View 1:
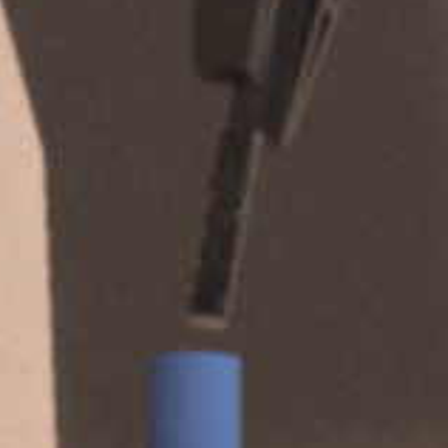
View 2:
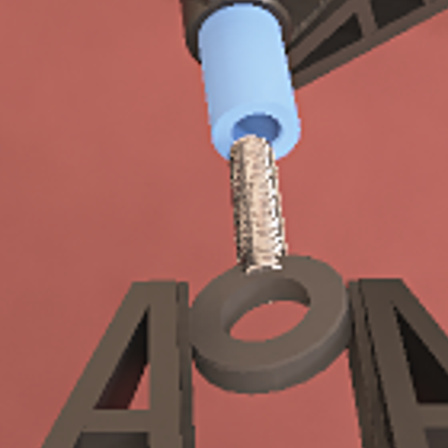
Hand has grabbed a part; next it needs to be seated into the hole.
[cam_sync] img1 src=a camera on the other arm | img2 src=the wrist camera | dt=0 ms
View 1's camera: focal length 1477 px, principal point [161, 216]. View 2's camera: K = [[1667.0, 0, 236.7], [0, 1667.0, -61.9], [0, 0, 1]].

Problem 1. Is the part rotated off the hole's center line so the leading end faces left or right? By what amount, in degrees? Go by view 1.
Left, 11°
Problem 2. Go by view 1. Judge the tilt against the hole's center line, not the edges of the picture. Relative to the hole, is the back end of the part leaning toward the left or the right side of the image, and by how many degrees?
Toward the right side, 11 degrees
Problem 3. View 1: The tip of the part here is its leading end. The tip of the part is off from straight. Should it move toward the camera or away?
away
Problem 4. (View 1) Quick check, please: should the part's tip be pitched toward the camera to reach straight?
No
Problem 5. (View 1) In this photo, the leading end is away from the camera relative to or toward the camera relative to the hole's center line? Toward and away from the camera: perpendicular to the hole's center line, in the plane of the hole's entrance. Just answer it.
Away
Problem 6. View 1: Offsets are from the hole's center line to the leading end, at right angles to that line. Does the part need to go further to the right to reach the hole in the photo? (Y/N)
N
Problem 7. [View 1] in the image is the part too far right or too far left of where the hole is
too far right
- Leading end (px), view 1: [205, 323]
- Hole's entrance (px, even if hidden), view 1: [194, 359]
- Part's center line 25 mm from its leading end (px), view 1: [246, 105]
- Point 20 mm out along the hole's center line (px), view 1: [194, 176]
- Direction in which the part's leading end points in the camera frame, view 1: [-0.19, 0.95, -0.25]
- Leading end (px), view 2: [251, 153]
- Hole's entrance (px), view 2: [256, 133]
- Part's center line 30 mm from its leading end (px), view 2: [271, 343]
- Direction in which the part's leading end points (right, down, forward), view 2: [-0.05, -0.46, 0.89]
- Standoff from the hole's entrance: 4.0 mm
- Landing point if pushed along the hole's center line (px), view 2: [247, 127]
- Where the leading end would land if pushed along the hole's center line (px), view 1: [205, 360]
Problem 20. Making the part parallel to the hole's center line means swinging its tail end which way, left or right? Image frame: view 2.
Right
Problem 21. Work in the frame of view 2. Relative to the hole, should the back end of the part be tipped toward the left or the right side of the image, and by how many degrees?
Toward the right side, 2 degrees
